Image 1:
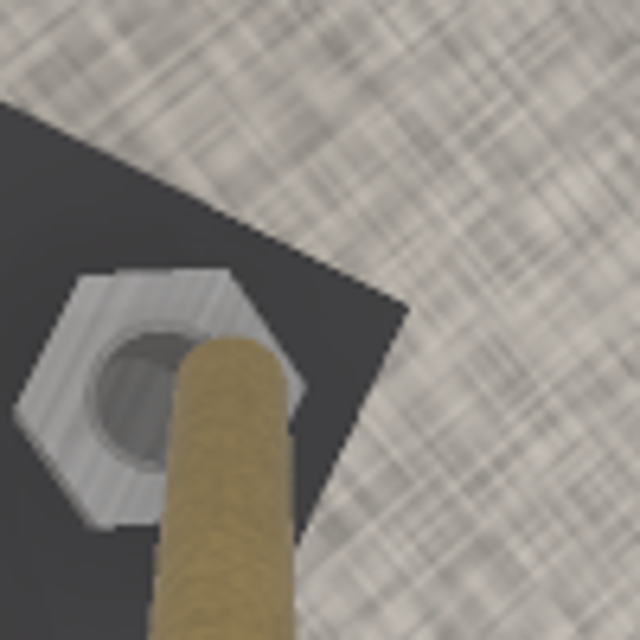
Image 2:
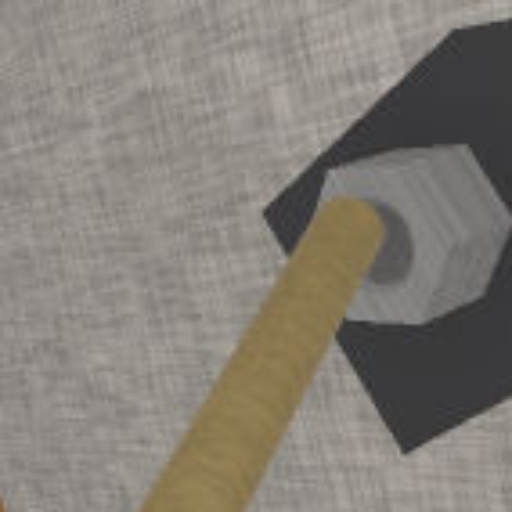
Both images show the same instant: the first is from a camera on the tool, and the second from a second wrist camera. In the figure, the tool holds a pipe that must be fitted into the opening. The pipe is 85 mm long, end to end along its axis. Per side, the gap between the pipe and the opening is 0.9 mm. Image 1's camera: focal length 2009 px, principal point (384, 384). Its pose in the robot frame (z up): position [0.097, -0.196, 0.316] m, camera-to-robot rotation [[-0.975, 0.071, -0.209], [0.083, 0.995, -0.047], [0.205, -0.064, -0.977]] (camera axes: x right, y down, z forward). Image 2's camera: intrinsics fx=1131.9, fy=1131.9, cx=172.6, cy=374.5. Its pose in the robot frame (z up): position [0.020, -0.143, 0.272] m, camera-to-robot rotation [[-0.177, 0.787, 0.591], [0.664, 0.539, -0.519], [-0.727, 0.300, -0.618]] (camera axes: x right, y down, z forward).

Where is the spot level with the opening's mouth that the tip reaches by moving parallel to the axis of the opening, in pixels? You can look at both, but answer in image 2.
(385, 215)

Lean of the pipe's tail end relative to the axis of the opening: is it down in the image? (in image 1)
yes

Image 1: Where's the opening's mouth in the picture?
(163, 396)

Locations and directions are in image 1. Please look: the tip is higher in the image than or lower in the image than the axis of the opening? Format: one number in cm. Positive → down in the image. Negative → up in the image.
-0.02

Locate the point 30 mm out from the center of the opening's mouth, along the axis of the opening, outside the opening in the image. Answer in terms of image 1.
(213, 366)

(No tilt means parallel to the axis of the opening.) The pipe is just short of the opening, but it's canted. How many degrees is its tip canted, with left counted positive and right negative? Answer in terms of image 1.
-7.3°

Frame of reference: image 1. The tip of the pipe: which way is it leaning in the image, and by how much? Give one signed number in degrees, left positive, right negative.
-7.3°

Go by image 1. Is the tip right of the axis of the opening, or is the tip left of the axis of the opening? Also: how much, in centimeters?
right, 0.42 cm

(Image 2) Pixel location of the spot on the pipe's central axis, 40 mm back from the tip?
(211, 476)

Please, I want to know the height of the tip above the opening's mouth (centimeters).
0.65 cm

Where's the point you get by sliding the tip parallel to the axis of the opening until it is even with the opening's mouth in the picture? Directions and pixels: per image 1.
(219, 393)

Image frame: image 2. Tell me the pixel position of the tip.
(349, 228)

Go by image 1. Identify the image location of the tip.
(231, 388)

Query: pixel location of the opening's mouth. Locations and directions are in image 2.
(373, 246)

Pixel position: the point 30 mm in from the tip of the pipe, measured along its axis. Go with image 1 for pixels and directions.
(224, 587)

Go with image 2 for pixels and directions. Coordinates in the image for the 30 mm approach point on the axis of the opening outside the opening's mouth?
(187, 315)

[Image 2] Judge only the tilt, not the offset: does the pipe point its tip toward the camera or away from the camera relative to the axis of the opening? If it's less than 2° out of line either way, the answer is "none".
away
